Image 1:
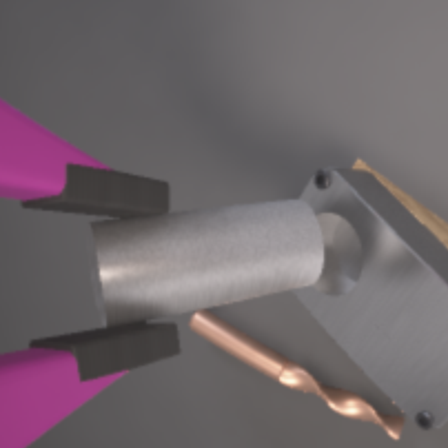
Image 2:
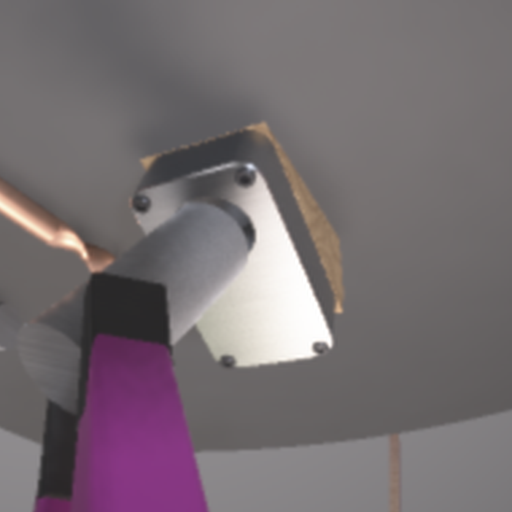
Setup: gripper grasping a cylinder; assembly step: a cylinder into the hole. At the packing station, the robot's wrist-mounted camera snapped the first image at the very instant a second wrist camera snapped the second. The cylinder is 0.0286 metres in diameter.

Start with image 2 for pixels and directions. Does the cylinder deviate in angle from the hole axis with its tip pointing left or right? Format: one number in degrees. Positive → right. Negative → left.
18.7
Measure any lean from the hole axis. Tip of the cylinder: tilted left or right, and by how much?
Right by 18.7°
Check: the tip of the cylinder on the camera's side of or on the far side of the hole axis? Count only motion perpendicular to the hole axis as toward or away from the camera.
Camera's side
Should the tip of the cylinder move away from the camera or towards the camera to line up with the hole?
Away
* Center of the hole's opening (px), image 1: x=329, y=254
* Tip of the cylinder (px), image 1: x=300, y=242
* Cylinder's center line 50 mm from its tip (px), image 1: x=157, y=265
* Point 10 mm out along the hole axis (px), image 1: x=311, y=258
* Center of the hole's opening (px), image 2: x=213, y=232
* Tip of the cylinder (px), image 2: x=207, y=243
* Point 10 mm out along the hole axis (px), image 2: x=206, y=251
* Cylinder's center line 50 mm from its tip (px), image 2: x=109, y=331
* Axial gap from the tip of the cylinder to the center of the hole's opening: 13 mm
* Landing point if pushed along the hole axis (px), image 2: x=216, y=219
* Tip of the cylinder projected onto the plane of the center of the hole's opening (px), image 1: x=324, y=238
